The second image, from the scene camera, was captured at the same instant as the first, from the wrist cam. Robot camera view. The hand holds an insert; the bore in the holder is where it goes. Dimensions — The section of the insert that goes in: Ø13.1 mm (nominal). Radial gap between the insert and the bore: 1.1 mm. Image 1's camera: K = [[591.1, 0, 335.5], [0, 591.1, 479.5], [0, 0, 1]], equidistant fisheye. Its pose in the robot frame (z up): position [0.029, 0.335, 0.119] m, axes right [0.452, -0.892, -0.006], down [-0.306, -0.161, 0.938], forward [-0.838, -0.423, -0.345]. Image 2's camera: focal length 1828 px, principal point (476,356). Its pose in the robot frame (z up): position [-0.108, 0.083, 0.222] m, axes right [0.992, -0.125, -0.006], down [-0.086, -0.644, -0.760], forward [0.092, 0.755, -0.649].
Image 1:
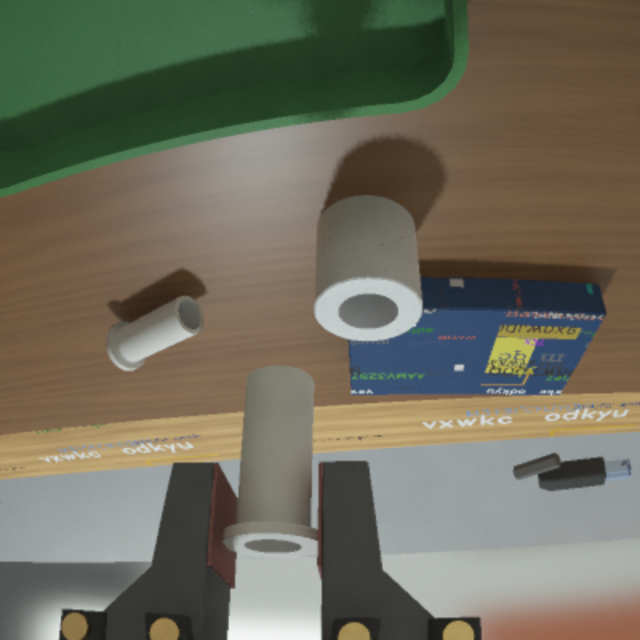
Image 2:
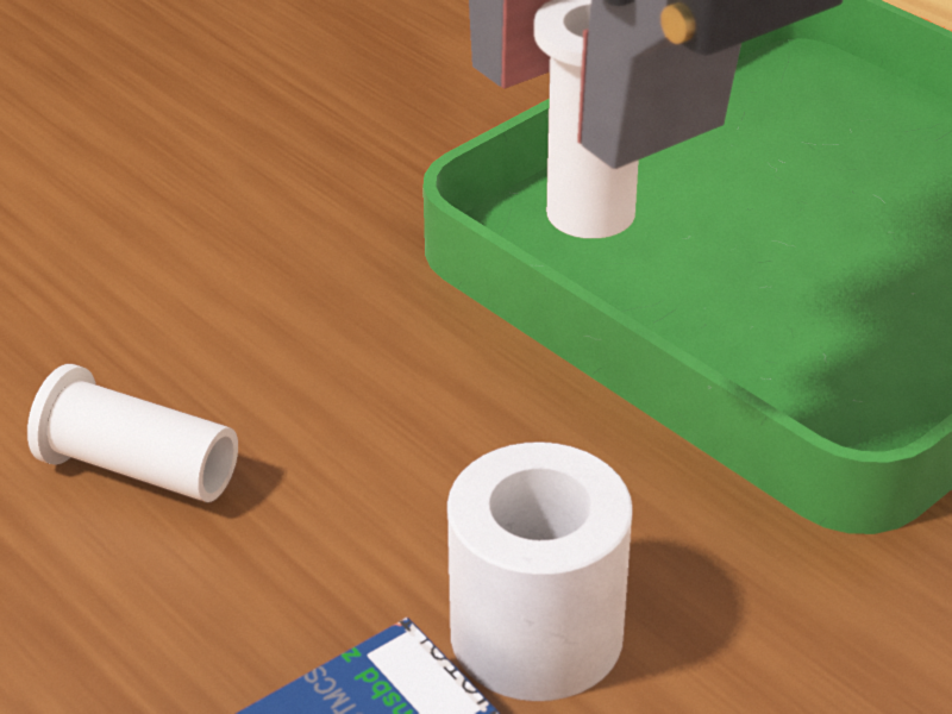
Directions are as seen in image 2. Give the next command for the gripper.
Move the insert 6.1 mm to the left and 28.2 mm toward the viewer. Then push it straight in.

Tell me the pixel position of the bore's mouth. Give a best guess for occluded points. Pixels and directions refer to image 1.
(368,312)

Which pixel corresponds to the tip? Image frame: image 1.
(280,383)

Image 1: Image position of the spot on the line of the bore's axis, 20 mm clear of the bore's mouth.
(370,380)

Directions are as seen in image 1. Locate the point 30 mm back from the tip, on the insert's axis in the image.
(273,534)

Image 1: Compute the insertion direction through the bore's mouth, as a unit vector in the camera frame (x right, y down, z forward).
[0.01, -0.94, 0.35]

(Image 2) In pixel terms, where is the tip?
(591,211)

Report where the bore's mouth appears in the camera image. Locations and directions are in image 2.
(539,503)

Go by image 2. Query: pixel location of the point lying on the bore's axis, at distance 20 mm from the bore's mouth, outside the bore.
(542,403)

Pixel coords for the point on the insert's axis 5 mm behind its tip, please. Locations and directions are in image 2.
(592,184)

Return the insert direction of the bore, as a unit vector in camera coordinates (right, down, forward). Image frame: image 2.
[0.01, 0.76, 0.65]

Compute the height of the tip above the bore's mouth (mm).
33.3 mm

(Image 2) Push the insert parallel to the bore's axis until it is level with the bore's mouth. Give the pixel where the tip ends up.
(583,380)

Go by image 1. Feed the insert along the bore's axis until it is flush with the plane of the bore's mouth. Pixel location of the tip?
(288,254)
